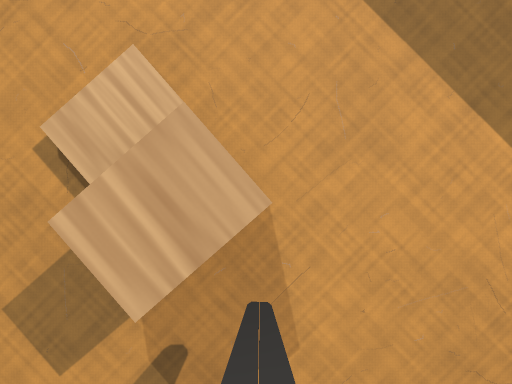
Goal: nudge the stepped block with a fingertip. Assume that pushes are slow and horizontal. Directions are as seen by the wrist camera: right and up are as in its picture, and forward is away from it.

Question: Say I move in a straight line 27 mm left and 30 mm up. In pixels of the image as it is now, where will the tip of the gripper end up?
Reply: (179, 215)

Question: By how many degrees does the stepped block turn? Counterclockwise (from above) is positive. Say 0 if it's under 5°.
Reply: 0

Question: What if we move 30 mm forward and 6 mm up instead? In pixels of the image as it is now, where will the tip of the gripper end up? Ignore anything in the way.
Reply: (258, 270)

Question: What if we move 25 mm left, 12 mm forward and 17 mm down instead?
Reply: (191, 343)

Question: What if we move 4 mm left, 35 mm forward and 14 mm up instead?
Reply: (248, 247)

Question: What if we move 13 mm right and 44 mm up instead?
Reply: (299, 174)

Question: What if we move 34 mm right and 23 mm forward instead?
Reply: (345, 288)
